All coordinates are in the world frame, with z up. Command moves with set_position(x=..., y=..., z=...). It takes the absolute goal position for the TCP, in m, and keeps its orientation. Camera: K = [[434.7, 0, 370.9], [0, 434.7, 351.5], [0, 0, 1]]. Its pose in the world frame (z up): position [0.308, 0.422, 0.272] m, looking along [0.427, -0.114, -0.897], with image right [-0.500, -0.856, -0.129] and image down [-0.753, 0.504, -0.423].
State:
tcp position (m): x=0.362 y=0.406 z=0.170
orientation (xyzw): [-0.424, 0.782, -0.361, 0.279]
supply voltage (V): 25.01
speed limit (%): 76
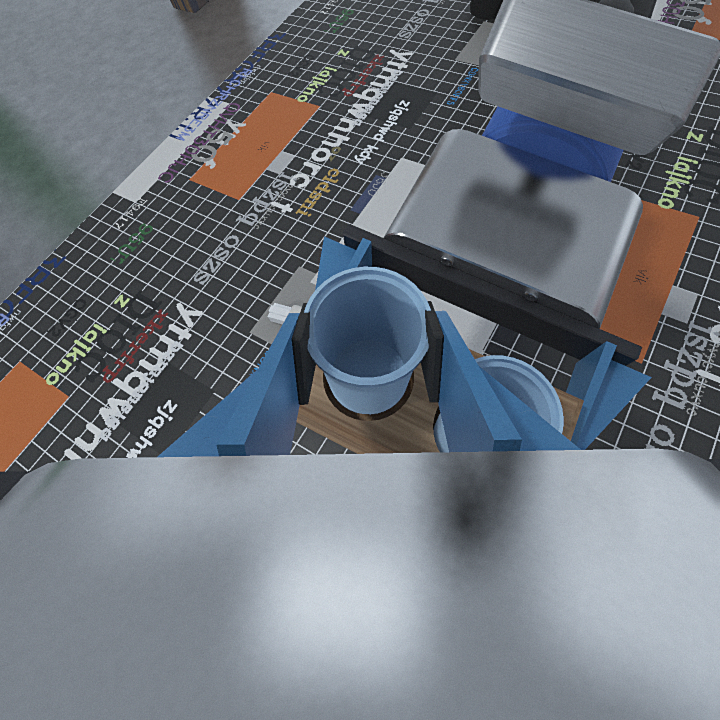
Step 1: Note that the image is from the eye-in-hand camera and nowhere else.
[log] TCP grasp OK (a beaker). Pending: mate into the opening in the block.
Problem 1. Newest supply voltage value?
25.01 V
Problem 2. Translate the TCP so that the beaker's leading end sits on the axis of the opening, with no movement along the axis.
set_position(x=0.362, y=0.406, z=0.170)
